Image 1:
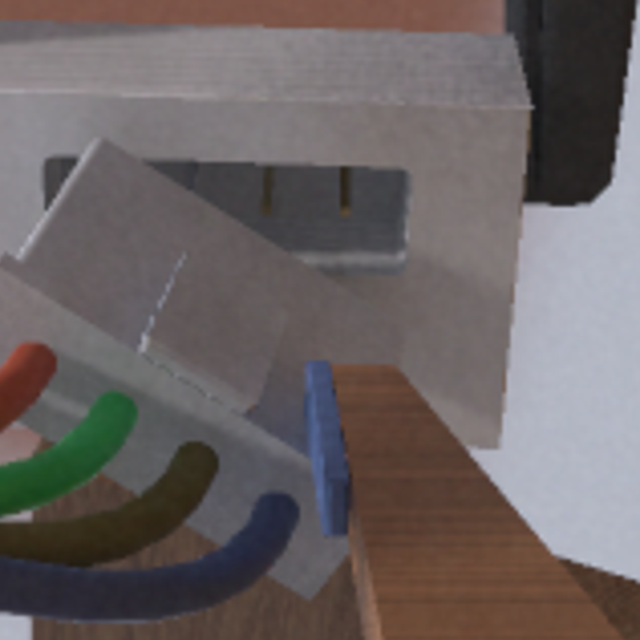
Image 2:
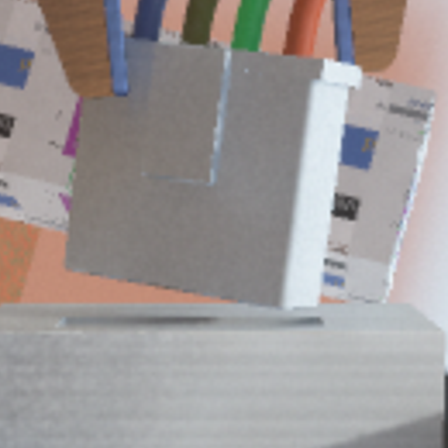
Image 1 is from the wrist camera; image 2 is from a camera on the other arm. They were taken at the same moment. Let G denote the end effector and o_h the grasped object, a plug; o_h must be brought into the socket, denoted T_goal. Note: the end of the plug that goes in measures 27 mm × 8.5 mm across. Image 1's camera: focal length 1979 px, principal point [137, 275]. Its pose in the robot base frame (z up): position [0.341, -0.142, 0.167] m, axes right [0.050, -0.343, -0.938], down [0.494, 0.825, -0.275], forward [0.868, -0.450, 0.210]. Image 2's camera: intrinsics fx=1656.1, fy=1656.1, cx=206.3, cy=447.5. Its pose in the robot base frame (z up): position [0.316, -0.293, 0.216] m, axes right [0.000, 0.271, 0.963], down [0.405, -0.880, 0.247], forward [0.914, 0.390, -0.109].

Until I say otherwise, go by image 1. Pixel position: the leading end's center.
[226, 272]
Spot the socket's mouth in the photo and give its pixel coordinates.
[225, 216]
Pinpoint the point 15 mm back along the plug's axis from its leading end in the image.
[186, 366]
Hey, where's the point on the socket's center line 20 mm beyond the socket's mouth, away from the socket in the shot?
[209, 340]
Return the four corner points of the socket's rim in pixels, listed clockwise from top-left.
[42, 155], [412, 168], [405, 276], [45, 262]
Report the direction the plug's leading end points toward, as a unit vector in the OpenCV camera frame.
[0.22, -0.42, 0.88]
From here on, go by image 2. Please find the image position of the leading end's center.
[188, 288]
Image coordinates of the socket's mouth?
[190, 321]
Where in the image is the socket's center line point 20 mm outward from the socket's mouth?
[190, 124]
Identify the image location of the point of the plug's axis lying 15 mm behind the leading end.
[206, 145]
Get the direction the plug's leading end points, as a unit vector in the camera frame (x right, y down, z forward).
[-0.13, 0.97, 0.19]
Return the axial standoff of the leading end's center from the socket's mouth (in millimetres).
3.1
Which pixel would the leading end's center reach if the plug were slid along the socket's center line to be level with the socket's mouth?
[188, 317]
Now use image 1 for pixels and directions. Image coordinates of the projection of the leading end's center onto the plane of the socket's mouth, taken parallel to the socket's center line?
[228, 255]
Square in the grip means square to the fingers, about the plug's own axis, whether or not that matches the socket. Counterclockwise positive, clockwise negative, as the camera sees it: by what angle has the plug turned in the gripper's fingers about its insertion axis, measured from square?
-30°
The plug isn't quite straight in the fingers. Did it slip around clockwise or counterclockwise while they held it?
It slipped around clockwise, 30 degrees.
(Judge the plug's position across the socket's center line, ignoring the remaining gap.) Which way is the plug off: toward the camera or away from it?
Away from the camera, 3.2 mm.
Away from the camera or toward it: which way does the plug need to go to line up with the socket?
toward
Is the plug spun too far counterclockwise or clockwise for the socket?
Clockwise
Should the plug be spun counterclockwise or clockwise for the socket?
Counterclockwise
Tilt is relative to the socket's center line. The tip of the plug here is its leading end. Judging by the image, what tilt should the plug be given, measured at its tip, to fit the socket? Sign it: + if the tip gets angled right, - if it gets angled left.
-7°
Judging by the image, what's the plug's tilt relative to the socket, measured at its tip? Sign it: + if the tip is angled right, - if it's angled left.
7°
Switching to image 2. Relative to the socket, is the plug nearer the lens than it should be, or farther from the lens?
Farther
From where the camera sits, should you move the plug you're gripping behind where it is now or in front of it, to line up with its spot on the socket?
In front
